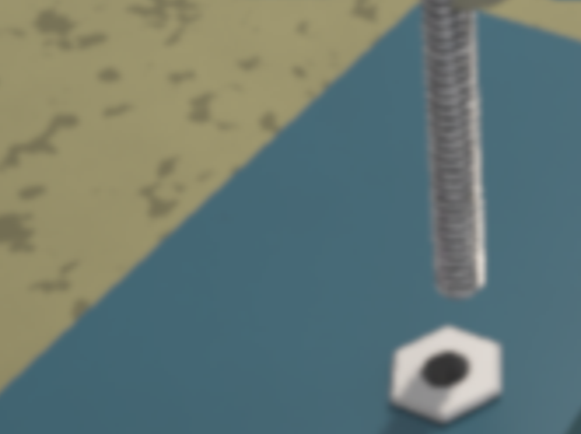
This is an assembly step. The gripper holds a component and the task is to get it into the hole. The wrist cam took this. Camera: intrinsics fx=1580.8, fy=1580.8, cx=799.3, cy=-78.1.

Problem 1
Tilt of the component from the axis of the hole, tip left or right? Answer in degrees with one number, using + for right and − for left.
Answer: -1.4
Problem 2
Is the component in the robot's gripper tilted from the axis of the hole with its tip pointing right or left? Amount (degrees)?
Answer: 1.4 degrees left
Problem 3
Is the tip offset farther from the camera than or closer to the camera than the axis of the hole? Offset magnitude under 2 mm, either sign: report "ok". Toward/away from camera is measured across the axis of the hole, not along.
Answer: farther
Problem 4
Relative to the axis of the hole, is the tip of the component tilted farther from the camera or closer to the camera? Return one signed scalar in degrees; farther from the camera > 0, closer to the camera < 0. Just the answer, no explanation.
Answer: 1.3
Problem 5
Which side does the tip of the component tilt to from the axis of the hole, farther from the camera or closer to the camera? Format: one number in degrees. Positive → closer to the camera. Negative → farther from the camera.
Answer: -1.3
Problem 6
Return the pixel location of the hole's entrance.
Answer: (445, 369)
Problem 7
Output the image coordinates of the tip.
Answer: (459, 283)
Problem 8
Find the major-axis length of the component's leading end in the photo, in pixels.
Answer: 47
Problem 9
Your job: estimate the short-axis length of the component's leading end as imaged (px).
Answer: 33
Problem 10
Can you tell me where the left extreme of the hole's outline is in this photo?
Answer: (420, 373)
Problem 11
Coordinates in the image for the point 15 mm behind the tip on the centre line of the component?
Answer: (453, 149)
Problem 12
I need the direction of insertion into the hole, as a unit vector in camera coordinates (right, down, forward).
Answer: [-0.06, 0.84, 0.53]
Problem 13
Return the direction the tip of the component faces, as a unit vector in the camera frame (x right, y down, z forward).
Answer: [-0.09, 0.83, 0.55]
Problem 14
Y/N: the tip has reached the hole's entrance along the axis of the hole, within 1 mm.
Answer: no
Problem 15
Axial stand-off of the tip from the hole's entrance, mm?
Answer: 7 mm
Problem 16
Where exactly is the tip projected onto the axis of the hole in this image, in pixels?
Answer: (440, 313)
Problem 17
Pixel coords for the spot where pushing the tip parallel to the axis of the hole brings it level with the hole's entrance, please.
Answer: (463, 339)
